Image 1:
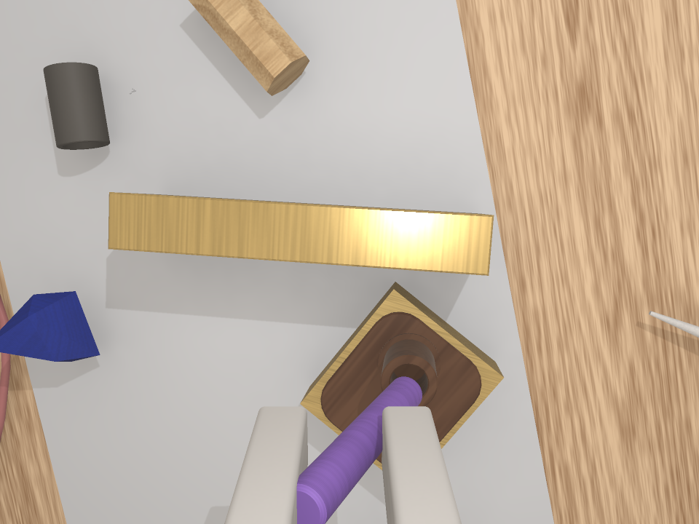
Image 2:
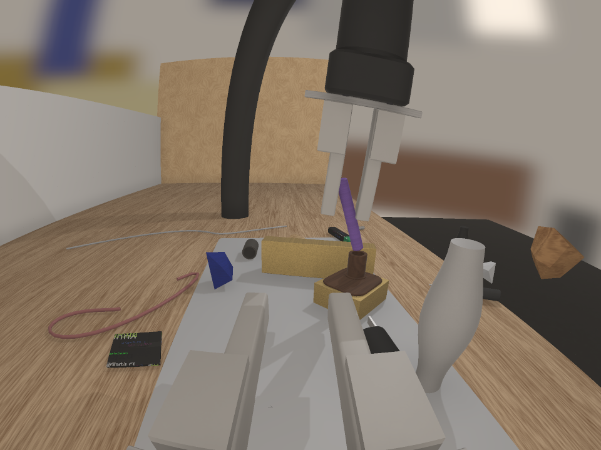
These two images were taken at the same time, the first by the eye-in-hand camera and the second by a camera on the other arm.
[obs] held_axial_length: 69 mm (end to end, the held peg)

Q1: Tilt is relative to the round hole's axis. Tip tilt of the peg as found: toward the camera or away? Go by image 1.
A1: As found, the tip is tilted 4° toward the camera.

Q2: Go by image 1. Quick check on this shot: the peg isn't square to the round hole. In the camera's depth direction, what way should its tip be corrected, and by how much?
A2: Away from the camera, 4°

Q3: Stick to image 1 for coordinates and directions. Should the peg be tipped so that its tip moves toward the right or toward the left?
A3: Its tip should move toward the left.

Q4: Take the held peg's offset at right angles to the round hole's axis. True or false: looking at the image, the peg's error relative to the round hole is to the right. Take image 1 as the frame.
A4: False

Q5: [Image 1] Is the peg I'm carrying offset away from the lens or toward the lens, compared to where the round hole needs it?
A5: It's offset away from the lens.

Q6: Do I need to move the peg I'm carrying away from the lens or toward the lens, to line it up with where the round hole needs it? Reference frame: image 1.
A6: I need to move it toward the lens.
